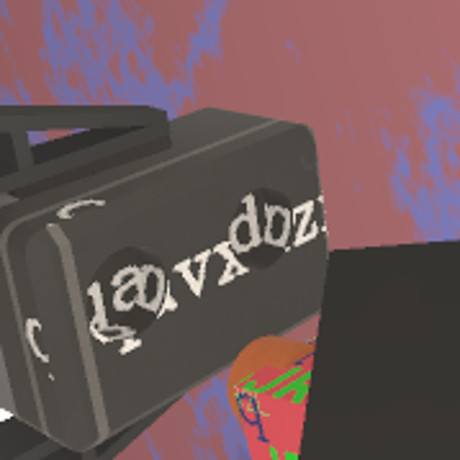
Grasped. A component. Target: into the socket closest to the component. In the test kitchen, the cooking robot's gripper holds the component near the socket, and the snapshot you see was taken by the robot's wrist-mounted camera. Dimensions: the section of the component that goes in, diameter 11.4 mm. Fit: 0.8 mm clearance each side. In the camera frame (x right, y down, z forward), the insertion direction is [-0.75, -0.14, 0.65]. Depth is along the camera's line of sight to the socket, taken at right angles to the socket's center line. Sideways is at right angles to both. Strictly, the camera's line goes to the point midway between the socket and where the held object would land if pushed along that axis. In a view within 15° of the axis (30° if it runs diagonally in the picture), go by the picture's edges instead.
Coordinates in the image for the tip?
x=262, y=381
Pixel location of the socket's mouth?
x=128, y=293
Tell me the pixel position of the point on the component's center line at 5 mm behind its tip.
x=289, y=389
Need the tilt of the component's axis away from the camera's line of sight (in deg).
42
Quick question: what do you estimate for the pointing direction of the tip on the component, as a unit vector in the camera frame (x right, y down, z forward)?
[-0.73, -0.02, 0.69]
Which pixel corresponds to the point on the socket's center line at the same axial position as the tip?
x=252, y=341
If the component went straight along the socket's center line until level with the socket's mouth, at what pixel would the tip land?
x=139, y=329
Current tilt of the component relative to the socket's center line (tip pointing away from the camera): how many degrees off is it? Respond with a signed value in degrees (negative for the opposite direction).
5
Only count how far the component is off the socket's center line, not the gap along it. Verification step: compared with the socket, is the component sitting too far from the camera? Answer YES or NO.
YES
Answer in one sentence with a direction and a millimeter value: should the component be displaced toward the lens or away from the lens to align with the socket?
It should be displaced 4.4 mm toward the lens.
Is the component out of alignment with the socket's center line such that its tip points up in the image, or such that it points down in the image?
Down
